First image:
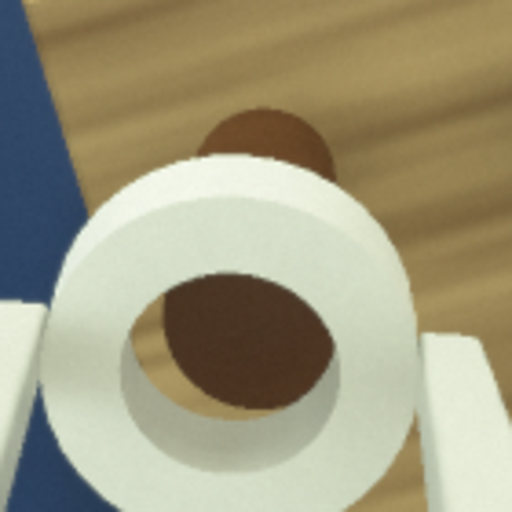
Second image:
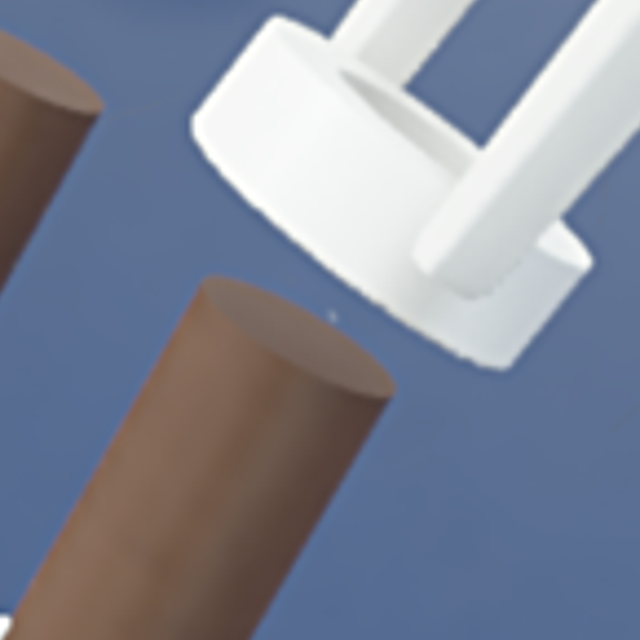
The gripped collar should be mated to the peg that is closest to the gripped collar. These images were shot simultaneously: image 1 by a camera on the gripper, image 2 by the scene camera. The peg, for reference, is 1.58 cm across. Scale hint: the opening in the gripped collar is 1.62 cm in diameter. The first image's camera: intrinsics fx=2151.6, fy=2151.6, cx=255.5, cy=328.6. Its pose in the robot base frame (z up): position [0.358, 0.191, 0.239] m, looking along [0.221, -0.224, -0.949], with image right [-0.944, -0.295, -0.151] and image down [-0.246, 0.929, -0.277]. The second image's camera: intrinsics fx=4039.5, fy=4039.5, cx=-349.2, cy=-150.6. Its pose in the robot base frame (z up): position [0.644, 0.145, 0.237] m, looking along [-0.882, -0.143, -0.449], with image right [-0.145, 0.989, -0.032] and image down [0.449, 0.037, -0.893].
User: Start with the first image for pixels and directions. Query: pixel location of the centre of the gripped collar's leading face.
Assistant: (233, 325)
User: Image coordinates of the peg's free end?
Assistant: (259, 316)
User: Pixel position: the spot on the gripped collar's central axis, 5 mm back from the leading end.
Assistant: (231, 351)
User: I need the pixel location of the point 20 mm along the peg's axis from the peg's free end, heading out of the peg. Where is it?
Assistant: (257, 381)
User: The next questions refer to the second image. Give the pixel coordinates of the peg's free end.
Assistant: (298, 335)
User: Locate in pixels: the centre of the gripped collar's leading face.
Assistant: (348, 243)
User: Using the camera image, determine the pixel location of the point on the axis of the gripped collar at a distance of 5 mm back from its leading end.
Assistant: (391, 189)
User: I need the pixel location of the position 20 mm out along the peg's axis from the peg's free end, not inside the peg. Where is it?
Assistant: (435, 98)
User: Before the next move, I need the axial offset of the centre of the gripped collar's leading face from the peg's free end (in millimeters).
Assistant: 8.2 mm
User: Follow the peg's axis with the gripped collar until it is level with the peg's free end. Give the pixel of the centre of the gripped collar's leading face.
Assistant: (292, 340)
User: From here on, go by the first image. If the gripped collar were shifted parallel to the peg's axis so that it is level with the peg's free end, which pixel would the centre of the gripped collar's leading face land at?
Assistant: (235, 301)
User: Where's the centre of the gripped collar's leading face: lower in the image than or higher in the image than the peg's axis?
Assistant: Higher
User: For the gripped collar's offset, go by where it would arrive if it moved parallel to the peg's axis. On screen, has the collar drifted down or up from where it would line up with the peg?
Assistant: Up
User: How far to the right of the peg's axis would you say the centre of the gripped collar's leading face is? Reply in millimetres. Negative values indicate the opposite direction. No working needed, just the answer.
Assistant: -2.0
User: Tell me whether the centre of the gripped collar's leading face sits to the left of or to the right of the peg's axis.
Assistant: Left
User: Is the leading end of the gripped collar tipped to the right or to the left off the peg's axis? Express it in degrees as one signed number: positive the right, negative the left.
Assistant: 1
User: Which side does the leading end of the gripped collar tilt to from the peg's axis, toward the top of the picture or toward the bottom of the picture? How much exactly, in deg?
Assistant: Up, 9°
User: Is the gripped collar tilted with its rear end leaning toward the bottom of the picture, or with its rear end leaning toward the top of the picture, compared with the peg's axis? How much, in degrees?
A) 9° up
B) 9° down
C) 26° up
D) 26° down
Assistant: B
